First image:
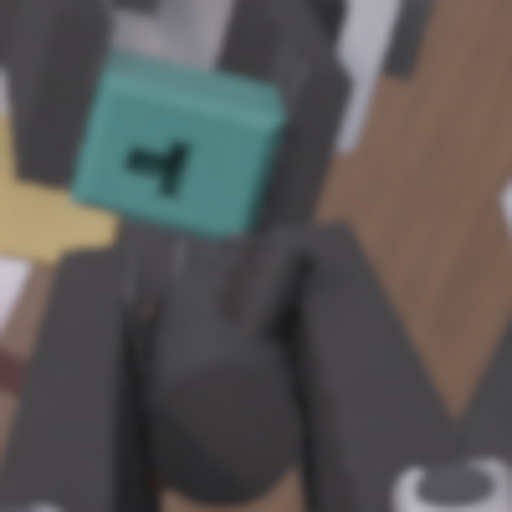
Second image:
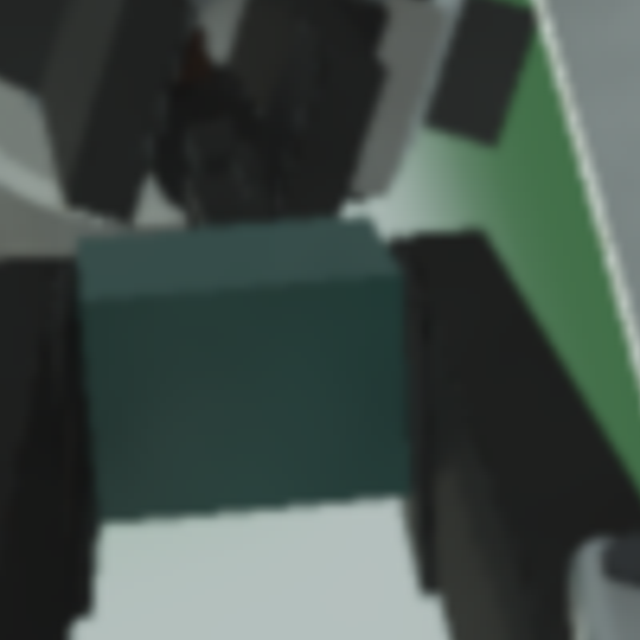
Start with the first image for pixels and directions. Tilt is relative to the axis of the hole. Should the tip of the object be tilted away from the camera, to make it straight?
No
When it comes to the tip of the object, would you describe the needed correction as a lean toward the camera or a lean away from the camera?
Toward
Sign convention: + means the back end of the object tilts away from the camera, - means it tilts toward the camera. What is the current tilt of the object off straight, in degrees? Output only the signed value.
-2
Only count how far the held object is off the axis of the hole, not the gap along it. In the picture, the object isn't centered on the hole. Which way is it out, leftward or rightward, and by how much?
Rightward, 4.7 mm
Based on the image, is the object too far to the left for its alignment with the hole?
No
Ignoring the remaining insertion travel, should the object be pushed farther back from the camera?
No.
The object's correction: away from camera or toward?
Toward the camera.
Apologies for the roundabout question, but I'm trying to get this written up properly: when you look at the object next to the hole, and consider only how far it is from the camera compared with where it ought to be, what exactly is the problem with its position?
It's too far from the camera
